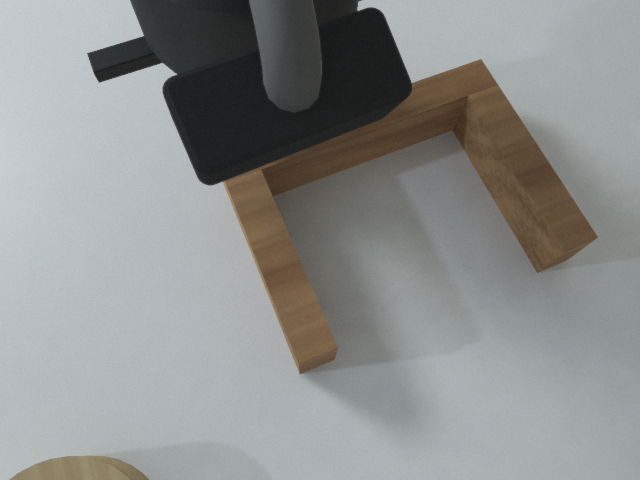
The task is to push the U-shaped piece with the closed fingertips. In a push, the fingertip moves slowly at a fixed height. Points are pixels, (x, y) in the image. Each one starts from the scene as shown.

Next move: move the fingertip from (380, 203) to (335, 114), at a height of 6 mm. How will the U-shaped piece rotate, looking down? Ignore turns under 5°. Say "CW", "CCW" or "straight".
straight

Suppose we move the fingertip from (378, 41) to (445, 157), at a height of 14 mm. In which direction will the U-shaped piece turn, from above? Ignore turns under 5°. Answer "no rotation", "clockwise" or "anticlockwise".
clockwise

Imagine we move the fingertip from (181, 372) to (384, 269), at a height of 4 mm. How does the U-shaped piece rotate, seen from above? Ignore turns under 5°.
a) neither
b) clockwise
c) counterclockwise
c

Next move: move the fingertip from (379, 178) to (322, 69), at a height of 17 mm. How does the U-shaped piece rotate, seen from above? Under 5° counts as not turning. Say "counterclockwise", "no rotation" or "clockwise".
no rotation

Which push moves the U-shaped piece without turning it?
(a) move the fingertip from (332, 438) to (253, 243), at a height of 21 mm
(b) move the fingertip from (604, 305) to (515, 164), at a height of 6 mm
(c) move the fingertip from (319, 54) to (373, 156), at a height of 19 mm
(c)

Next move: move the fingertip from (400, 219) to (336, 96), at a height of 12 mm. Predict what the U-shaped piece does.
It slides along with almost no turn.
